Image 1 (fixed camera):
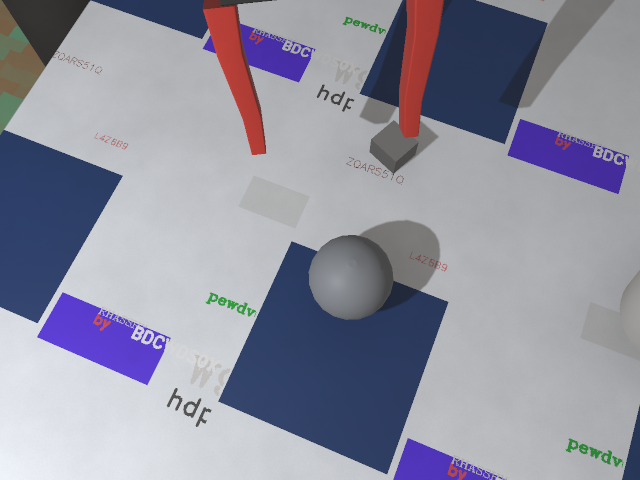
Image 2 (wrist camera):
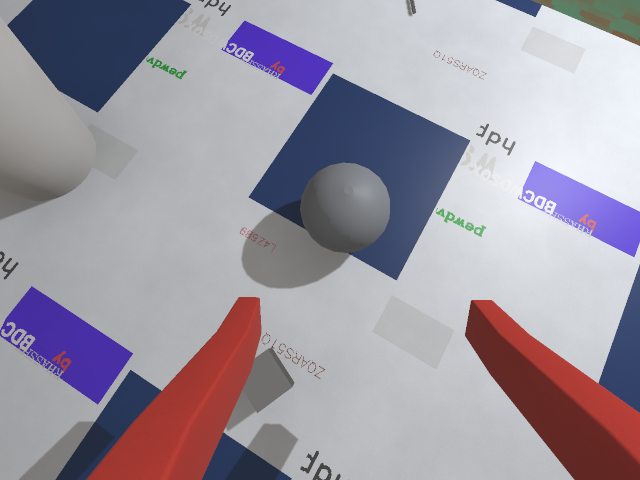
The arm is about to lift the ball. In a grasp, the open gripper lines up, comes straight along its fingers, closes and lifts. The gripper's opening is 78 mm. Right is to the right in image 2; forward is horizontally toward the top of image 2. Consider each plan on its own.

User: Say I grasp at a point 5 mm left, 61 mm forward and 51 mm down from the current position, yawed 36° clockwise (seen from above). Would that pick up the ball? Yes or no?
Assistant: Yes

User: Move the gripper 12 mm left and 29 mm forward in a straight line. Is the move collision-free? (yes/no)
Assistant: yes

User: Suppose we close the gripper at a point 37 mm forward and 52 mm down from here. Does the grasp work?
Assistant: No

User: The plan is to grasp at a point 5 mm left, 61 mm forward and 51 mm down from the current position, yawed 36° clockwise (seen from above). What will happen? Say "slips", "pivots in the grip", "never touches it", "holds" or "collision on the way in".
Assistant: holds

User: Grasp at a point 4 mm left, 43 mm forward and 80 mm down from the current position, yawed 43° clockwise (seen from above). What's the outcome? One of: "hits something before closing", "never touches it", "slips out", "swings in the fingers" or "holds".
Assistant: hits something before closing

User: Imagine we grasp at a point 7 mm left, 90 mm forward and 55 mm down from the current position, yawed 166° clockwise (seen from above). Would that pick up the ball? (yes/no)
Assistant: no

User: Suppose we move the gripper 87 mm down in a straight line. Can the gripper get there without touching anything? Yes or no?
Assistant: No

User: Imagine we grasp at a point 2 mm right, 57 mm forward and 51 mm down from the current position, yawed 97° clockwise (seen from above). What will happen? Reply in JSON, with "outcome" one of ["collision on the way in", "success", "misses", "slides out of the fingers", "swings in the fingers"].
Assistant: {"outcome": "success"}

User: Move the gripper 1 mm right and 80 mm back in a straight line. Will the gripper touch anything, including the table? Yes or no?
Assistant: No
